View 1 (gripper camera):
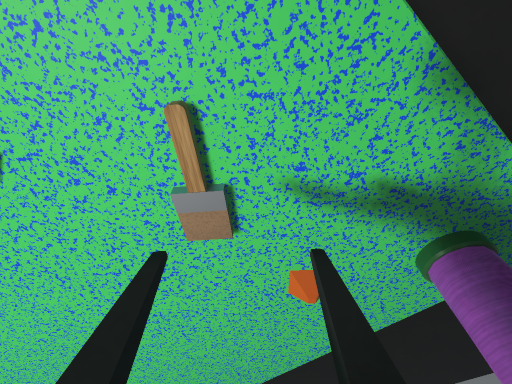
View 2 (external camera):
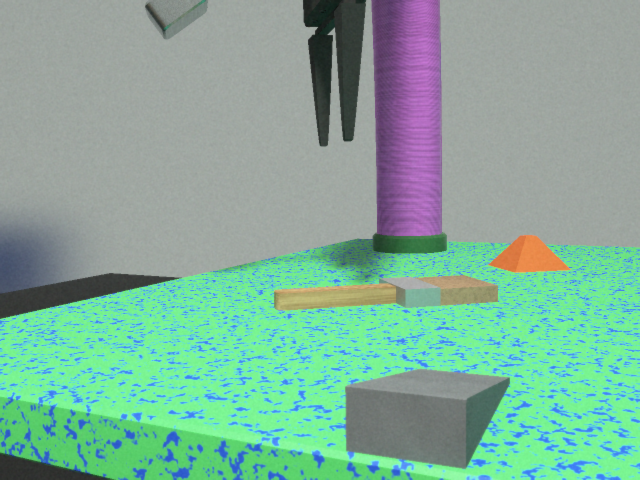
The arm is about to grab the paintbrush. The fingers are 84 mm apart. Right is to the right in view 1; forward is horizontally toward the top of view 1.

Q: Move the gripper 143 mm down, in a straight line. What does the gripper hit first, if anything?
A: The paintbrush

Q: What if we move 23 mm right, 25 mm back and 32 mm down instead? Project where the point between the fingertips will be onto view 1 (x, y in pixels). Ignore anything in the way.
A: (272, 240)

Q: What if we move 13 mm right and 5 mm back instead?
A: (260, 257)

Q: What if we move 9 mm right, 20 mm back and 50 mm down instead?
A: (254, 219)

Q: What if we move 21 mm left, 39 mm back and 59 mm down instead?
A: (220, 229)
